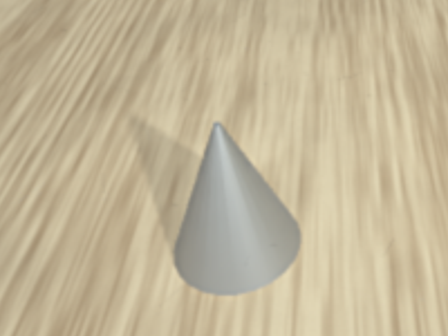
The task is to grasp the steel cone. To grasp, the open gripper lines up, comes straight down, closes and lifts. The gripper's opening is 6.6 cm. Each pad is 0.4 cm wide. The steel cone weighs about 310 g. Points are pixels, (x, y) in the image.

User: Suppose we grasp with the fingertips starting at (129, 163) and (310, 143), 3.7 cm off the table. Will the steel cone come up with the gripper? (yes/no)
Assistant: no
